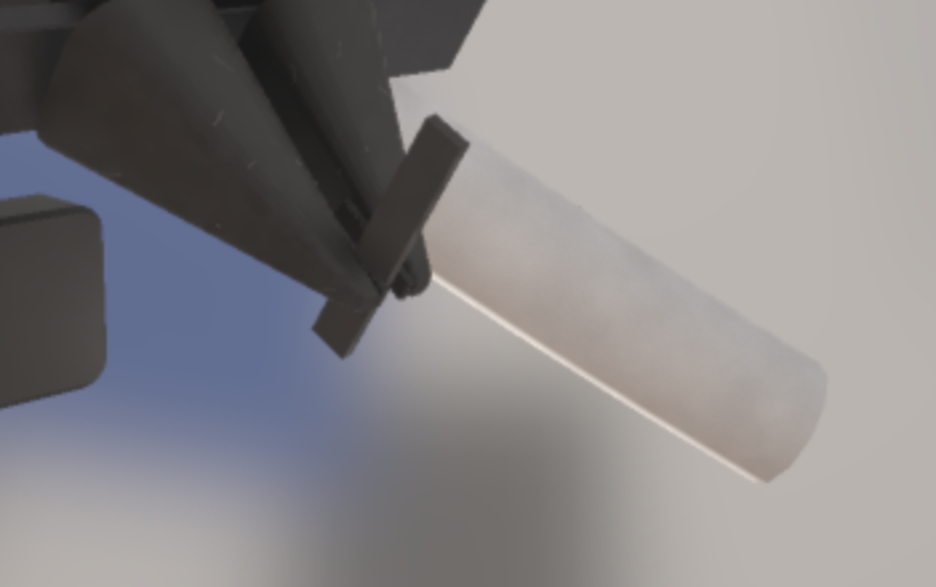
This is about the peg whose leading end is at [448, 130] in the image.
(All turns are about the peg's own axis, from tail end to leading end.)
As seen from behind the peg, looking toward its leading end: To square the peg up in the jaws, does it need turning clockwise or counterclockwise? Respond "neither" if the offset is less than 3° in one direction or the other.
Counterclockwise
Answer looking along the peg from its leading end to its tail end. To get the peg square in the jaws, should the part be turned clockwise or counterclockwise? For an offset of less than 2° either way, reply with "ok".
Clockwise
